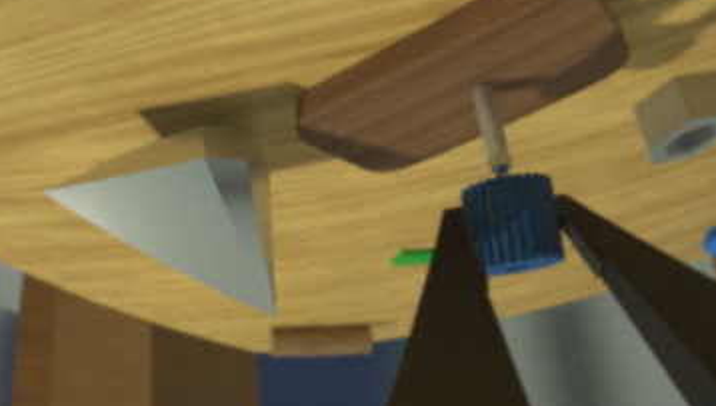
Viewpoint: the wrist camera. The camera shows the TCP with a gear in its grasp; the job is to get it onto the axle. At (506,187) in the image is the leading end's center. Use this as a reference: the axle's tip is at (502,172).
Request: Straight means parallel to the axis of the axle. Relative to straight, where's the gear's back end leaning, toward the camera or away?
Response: It's leaning away from the camera.
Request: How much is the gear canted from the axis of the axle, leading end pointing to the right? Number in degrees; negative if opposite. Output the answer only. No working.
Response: 4
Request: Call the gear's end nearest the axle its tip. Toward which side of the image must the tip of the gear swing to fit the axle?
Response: Left
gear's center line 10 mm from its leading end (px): (512,228)
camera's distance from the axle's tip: 14.0 cm
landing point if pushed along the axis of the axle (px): (502,172)
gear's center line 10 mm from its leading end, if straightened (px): (515,227)
